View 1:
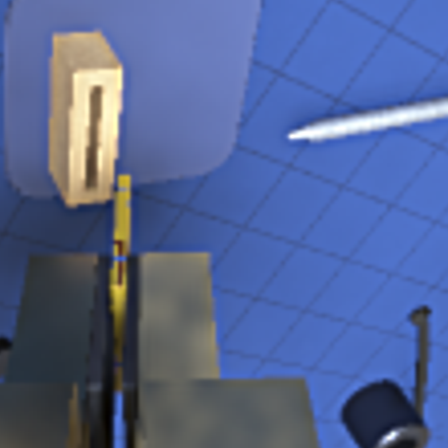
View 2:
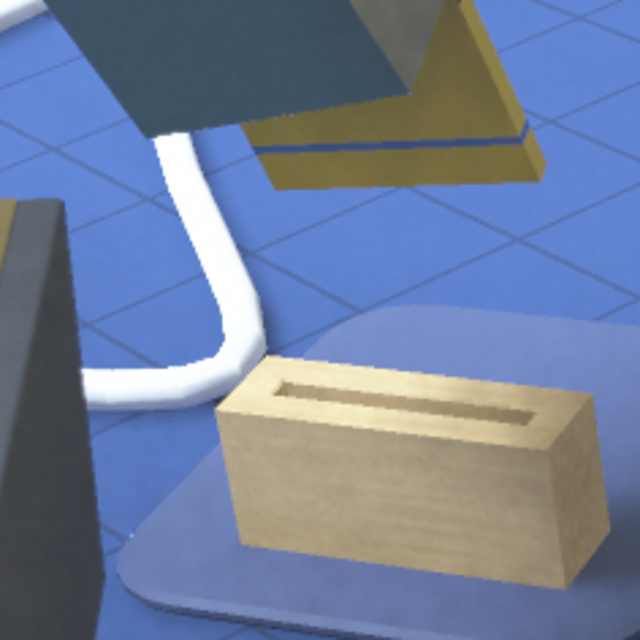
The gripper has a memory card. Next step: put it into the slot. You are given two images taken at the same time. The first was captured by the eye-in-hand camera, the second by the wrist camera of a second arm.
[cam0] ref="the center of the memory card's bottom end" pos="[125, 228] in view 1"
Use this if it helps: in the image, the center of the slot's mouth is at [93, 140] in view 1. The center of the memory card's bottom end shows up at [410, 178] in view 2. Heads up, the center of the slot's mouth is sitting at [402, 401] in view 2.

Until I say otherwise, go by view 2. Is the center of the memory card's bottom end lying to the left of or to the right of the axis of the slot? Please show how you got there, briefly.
Leading end at [410, 178], slot at [402, 401]
Gap along the axis ≈ 22.1 mm
Pushed straight in, it lands at [446, 412]
Its miss has a component of 42.0 px right
Scale that way ≈ 11.75 px/mm
Offset = 42.0 / 11.75 = 3.6 mm
So: right
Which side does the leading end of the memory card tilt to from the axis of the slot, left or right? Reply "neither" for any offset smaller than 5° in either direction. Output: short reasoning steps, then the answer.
Leading end at [410, 178]
10 mm back along its center line: [367, 93]
If it were straight, that would be at [392, 67]
The difference has a component of 29.2 px left
At about 12.52 px/mm, that's 29.2 / 12.52 = 2.3 mm
Its tail end leans asin(2.3 / 10) = 13° that way, so its leading end points right
So: right
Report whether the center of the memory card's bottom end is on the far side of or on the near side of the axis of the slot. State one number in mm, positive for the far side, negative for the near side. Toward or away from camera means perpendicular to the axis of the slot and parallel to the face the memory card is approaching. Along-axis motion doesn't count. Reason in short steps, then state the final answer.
View 2: leading end at [410, 178], slot at [402, 401]
View 1: leading end at [125, 228], slot at [93, 140]
Let g be the gap along the axis, d the offset away from view 2's camera, and s the offset to the right in view 2
s ≈ 3.6 mm
In view 2 it looks 17.9 mm out along the axis: 0.88 g + 0.48 d = 17.9
In view 1 it looks -2.9 mm across the axis (right is positive): 1.0 d + 0.06 s = -2.9
Solving: g = 22.0 mm, d = -3.1 mm
So: -3.1
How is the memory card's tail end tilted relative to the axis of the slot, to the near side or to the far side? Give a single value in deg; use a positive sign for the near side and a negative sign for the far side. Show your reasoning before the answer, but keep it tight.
If it were straight, the memory card would be seen about 65° from end-on
It's seen about 49° from end-on
Its tail end leans 65 - 49 = 16° to the near side, so its leading end points to the far side
So: 16
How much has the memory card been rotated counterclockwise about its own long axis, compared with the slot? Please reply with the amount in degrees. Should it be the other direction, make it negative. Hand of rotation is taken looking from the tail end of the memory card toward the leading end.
5
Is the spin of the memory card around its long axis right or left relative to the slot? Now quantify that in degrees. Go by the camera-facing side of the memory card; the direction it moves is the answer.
right, 5°
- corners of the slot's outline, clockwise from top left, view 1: [91, 87], [103, 86], [96, 188], [84, 189]
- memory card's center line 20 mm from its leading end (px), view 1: [122, 296]
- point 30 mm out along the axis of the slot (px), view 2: [350, 82]
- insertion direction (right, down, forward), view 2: [0.10, 0.86, 0.50]
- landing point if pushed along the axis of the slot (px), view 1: [88, 160]
